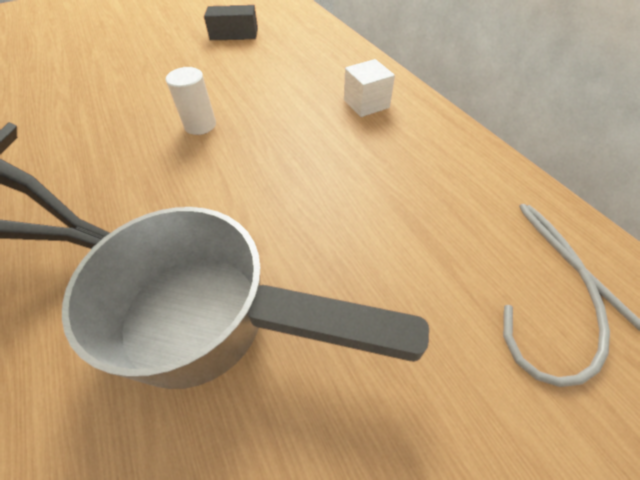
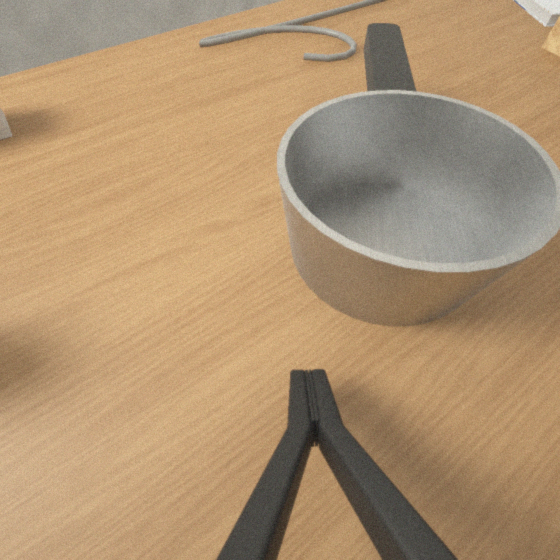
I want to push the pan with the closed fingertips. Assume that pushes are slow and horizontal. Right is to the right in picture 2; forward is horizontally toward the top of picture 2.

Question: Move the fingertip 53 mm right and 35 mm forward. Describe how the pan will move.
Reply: It slides, and turns counterclockwise by about 15° (seen from above).
